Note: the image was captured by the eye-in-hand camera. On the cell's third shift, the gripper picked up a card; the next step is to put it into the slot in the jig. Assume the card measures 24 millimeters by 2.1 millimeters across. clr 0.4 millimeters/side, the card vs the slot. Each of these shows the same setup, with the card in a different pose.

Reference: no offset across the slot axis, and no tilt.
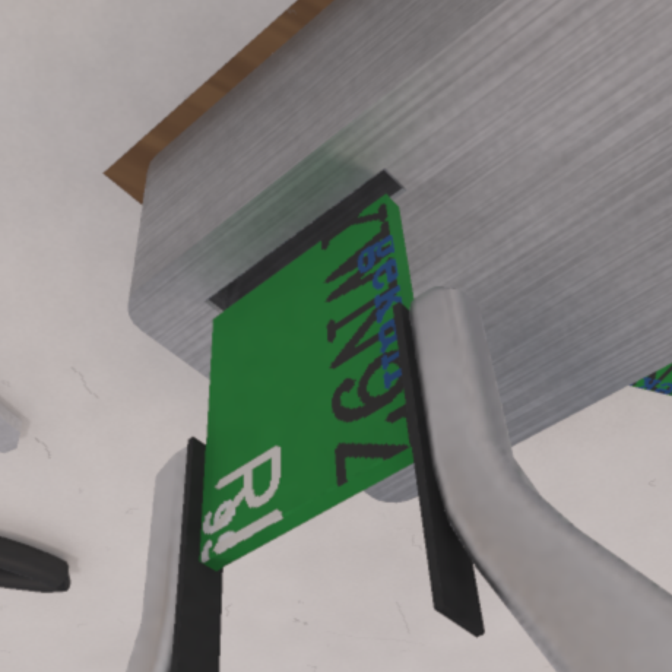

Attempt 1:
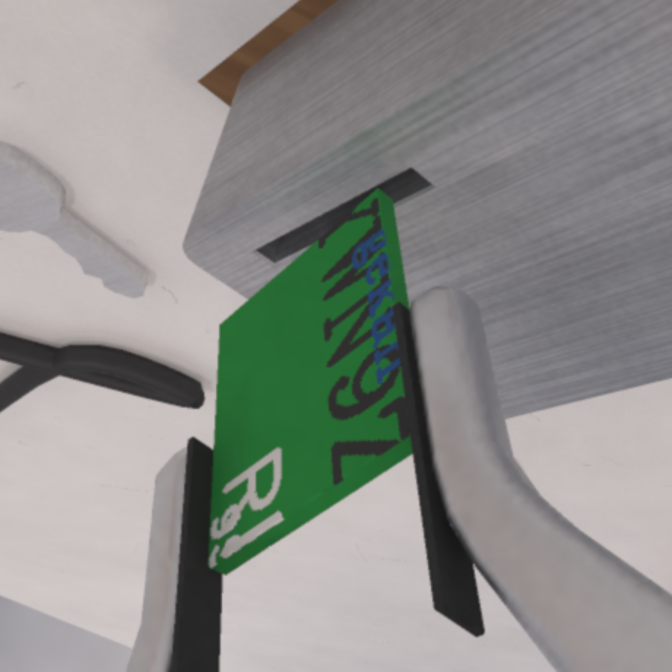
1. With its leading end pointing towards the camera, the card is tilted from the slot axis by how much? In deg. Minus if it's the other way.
-19
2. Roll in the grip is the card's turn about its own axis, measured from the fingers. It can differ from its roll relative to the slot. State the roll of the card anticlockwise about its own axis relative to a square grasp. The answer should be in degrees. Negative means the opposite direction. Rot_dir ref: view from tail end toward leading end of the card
5
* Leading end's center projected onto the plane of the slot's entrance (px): (314, 215)

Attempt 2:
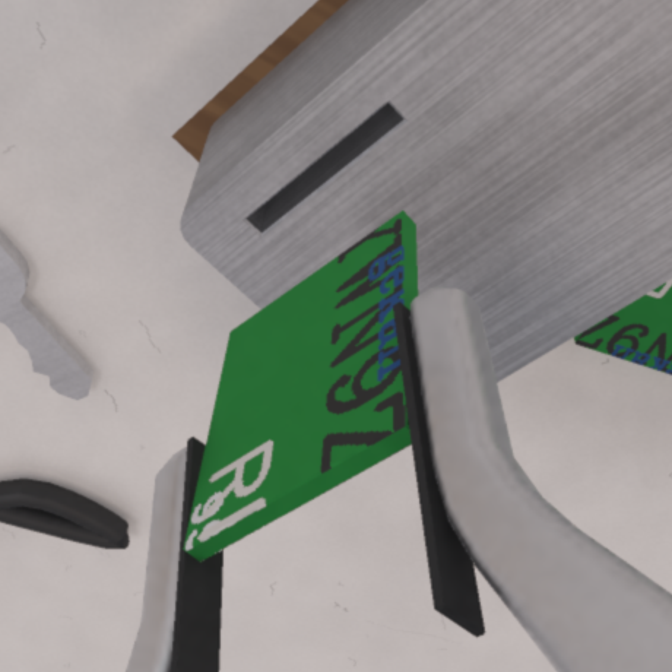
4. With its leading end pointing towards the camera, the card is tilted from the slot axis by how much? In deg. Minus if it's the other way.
0
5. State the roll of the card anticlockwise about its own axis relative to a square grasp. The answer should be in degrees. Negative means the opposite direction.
0
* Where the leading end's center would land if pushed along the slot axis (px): (331, 155)

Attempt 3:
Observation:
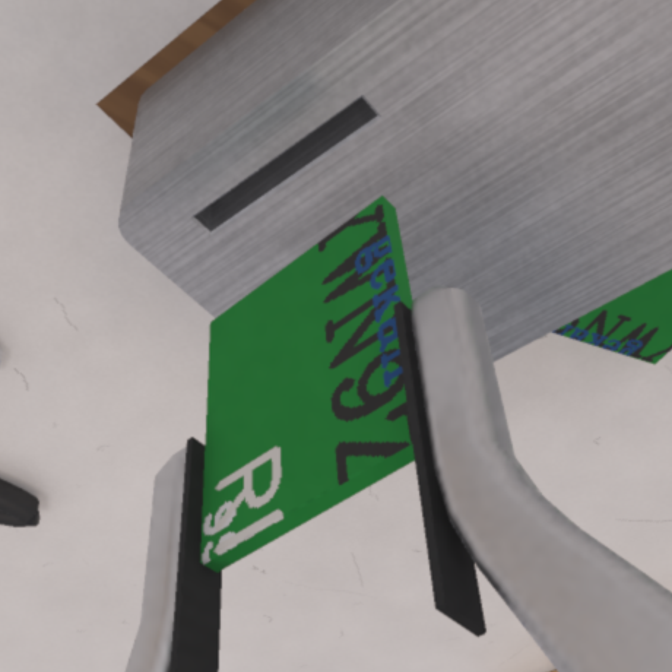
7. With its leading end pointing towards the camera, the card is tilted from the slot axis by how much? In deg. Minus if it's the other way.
-1
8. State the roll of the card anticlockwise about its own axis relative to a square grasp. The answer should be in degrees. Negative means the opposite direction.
0
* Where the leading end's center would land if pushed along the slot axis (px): (294, 178)

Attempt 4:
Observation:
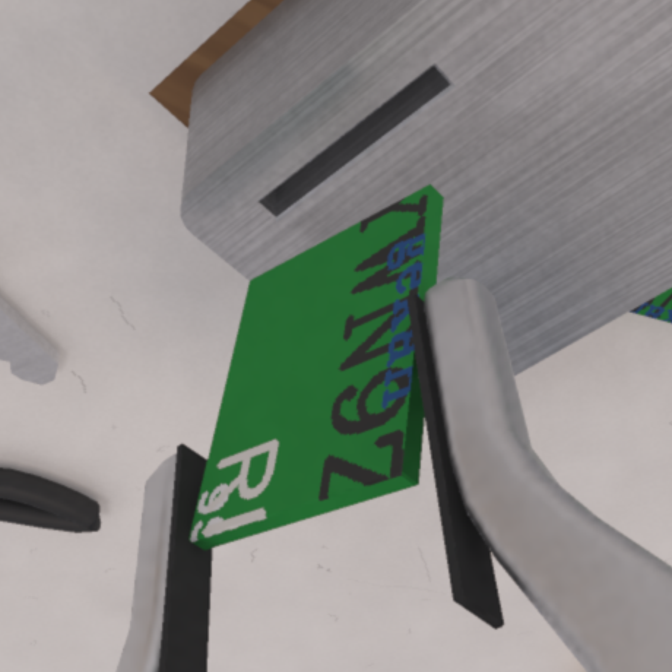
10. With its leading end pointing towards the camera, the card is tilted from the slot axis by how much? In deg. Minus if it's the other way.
7
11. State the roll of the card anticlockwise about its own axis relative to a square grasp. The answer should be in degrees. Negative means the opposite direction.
0
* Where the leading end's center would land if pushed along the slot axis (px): (333, 163)

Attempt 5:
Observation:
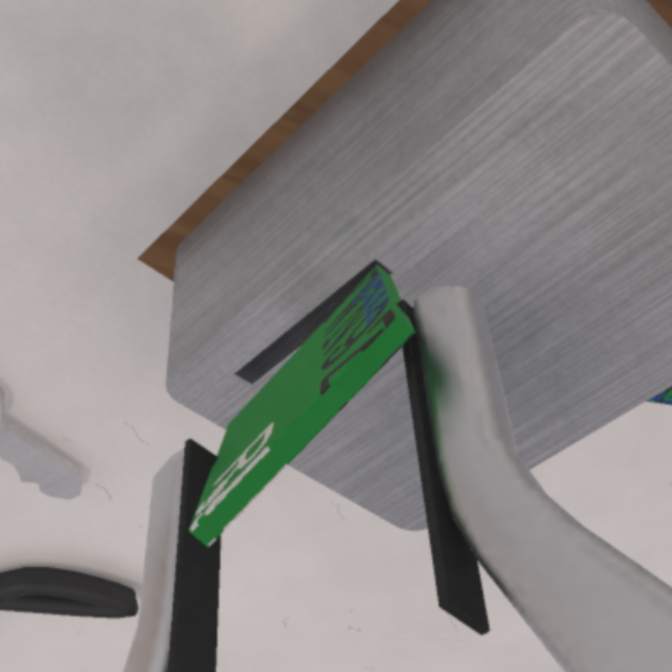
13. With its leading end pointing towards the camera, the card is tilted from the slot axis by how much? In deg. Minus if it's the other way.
-33
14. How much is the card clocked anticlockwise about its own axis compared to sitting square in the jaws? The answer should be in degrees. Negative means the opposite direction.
10
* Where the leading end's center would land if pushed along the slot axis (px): (304, 283)

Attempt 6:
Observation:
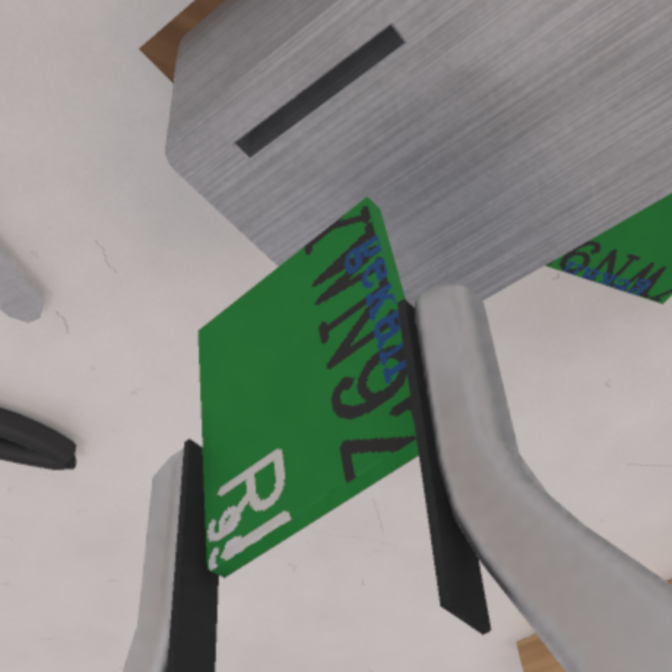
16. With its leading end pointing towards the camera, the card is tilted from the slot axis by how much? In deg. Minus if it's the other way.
-1
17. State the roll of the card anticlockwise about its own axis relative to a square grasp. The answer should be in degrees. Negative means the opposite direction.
0
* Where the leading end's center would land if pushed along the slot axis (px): (281, 114)

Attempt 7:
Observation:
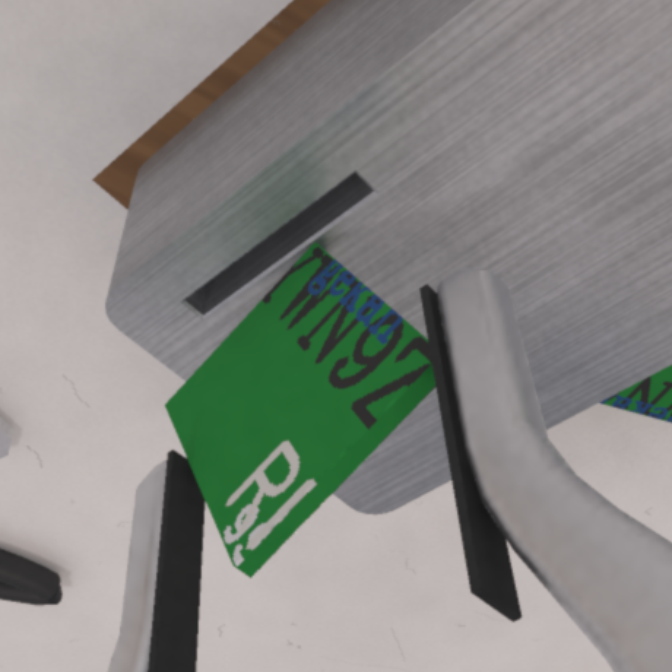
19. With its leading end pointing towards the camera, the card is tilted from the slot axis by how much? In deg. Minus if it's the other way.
-20
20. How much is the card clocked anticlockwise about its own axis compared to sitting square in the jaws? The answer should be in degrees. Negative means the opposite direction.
0
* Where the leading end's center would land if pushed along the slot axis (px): (247, 299)
